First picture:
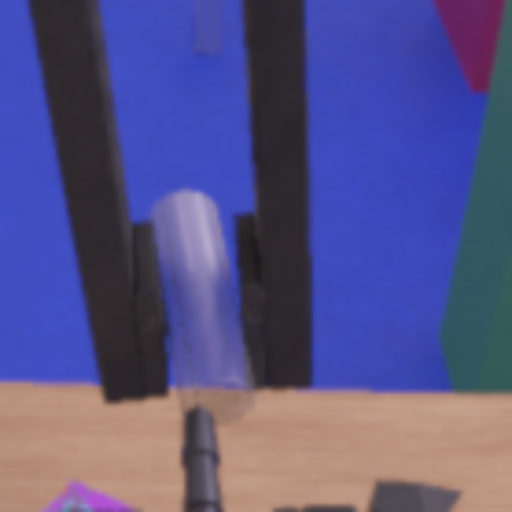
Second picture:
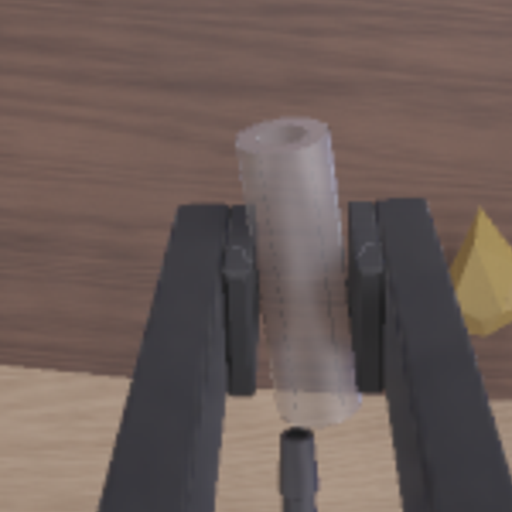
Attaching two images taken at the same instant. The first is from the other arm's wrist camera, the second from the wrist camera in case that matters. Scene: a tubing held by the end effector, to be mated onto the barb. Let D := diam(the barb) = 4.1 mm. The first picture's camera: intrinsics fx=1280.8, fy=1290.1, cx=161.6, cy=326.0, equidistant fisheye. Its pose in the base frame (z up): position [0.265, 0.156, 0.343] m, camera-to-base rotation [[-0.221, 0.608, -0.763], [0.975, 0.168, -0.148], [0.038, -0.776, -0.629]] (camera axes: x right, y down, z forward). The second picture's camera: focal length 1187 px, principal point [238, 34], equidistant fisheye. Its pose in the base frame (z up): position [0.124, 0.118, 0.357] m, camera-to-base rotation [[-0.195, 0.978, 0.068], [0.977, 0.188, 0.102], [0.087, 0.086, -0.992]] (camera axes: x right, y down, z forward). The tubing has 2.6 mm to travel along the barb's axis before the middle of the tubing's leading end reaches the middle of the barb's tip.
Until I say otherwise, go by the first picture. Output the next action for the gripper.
Tilt the tubing's tail end 6° to the right and 7° further from the camera, pivoting on its leading end. Move the tubing 2 mm to the left and 1 mm nearer to the camera. Then slide it straight on.
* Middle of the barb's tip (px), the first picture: [198, 417]
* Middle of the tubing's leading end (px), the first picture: [218, 404]
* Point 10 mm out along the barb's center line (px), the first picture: [195, 350]
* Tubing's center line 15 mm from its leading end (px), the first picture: [198, 299]
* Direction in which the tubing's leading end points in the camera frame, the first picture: [0.13, 0.76, -0.64]
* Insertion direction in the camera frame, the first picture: [0.02, 0.68, -0.73]
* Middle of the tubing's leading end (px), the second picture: [319, 405]
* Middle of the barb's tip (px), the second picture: [297, 434]
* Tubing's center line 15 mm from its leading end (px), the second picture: [300, 270]
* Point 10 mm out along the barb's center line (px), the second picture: [294, 341]
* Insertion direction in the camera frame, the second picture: [0.04, 0.99, 0.16]
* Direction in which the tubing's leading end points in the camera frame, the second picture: [0.14, 0.95, 0.27]
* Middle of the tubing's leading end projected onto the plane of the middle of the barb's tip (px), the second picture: [319, 428]
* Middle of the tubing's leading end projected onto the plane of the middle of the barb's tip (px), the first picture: [220, 422]

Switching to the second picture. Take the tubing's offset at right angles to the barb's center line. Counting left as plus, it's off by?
-2 mm

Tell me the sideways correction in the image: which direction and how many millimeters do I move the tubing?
Left, 2 mm
